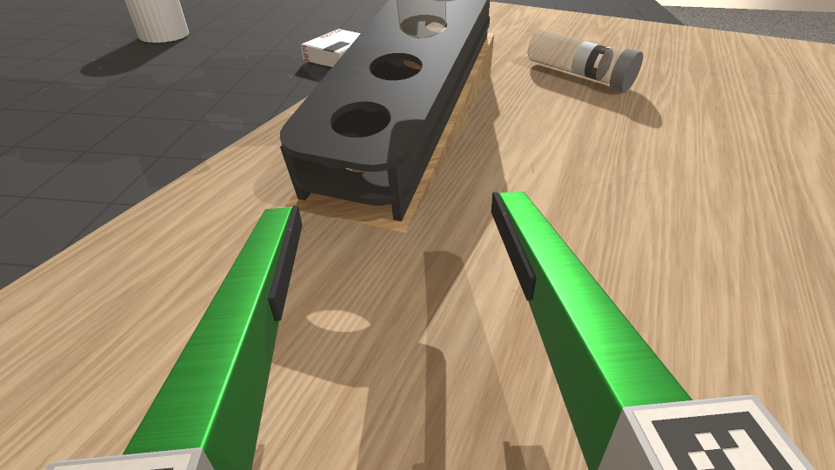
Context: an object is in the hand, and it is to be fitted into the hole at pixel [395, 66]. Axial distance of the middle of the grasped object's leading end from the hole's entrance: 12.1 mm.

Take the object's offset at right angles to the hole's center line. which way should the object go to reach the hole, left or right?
left
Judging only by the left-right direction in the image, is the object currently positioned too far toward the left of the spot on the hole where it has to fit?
No
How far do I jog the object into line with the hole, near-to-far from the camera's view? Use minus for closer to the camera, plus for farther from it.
-5.3 mm
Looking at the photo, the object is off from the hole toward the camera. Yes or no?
No
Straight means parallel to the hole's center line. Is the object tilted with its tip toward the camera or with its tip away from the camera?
It's tilted 10° with its tip away from the camera.
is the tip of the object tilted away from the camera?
yes
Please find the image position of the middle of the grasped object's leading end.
(422, 24)
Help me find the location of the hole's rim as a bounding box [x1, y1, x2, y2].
[369, 52, 422, 80]
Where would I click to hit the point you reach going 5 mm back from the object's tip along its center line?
(422, 11)
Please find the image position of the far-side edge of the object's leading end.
(421, 12)
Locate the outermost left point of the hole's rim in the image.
(369, 67)
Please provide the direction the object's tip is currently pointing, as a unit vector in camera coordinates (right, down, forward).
[0.06, 0.51, 0.86]
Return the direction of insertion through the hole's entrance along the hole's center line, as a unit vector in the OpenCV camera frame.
[0.04, 0.65, 0.76]
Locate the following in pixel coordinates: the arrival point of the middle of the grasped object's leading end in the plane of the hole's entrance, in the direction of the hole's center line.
(423, 57)
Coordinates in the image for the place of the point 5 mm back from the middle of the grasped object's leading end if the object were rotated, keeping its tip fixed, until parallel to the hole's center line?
(422, 10)
